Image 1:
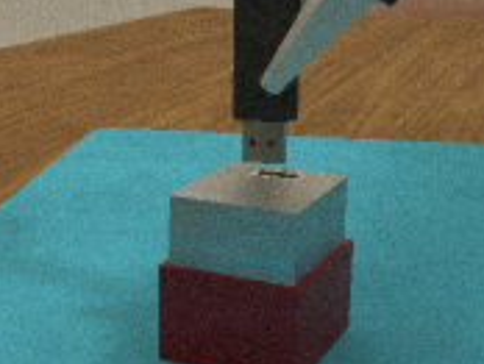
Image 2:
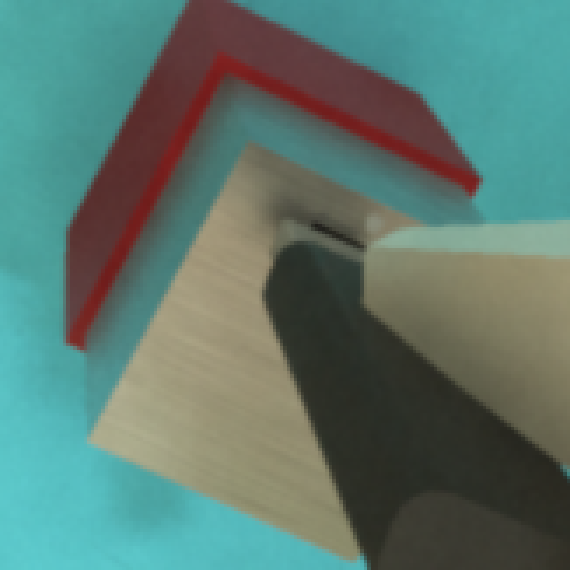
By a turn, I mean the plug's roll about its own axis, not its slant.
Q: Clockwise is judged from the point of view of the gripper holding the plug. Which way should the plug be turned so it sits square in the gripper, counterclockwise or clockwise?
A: counterclockwise
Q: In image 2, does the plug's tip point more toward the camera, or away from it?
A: away
